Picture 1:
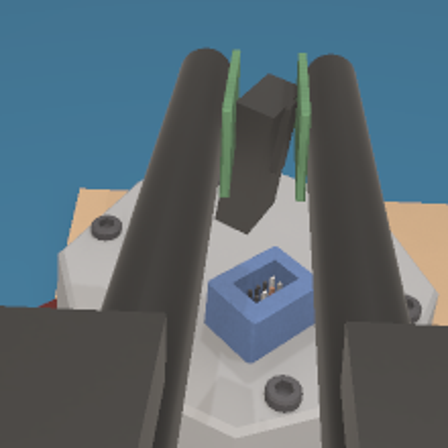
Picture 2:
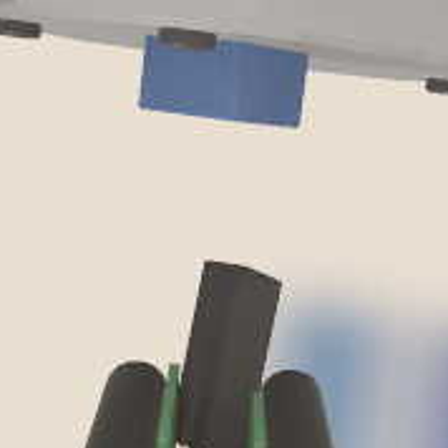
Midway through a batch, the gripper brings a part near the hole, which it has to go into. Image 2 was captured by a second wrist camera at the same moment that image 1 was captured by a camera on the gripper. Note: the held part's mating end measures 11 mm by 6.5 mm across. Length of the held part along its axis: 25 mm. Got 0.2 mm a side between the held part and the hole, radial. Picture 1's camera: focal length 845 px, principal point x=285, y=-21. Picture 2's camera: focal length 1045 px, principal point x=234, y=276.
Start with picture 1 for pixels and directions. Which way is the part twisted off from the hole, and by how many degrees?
Counterclockwise, 21.5°
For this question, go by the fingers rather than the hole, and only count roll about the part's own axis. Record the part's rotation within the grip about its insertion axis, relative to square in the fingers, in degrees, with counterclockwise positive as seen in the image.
-24.5°
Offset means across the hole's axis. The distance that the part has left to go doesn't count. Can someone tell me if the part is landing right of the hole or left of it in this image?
It's landing left of it.
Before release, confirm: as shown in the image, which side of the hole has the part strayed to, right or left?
Left
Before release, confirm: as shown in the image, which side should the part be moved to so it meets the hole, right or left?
Right
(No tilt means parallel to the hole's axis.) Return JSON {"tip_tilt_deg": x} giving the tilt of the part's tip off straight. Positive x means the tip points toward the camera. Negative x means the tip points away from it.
{"tip_tilt_deg": -2.0}
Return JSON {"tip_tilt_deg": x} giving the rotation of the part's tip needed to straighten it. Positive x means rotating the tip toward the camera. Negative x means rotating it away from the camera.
{"tip_tilt_deg": 2.0}
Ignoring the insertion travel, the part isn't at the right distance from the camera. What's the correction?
Move it farther from the camera.
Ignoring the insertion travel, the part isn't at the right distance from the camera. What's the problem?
It's too close to the camera.
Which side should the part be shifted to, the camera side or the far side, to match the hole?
The far side, 5.9 mm.
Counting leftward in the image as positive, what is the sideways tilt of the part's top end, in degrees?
-4.8°
